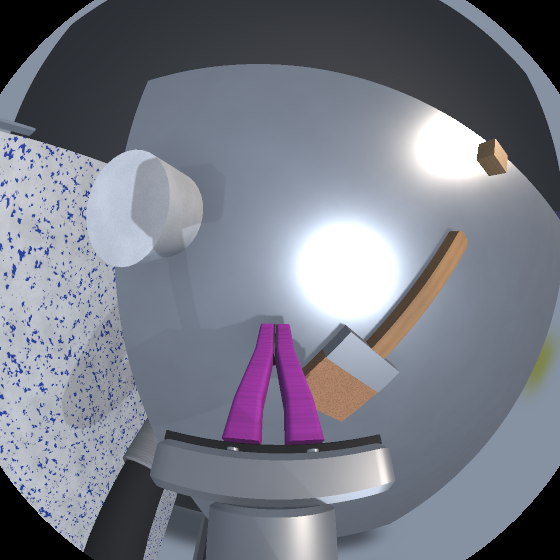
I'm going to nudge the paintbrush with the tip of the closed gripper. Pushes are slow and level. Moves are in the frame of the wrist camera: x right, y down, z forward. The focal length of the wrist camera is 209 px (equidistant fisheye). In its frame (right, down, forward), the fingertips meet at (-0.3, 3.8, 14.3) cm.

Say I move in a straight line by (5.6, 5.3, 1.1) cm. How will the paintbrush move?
It slides, and turns counterclockwise by about 25° (seen from above).
